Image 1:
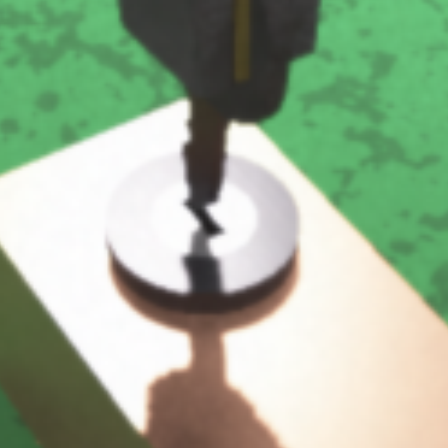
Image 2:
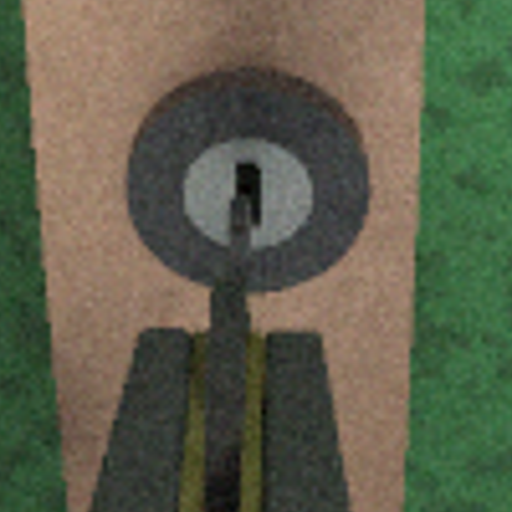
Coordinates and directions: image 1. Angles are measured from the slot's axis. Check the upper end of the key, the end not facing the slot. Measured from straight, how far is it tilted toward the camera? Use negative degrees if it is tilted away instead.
3°
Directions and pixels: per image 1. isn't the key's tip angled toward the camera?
no
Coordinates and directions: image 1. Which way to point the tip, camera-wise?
Toward the camera.
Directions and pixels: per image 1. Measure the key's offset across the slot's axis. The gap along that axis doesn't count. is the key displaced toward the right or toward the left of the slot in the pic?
toward the left
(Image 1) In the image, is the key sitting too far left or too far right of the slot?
Left
